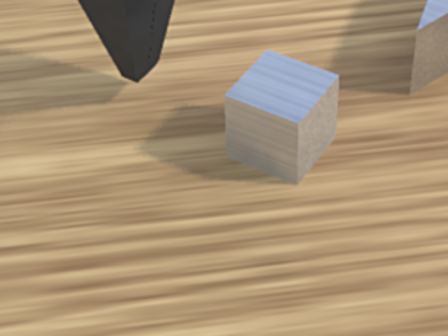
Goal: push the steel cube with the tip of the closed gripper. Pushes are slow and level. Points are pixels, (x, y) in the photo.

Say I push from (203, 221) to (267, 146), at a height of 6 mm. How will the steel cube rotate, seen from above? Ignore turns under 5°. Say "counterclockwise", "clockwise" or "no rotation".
no rotation
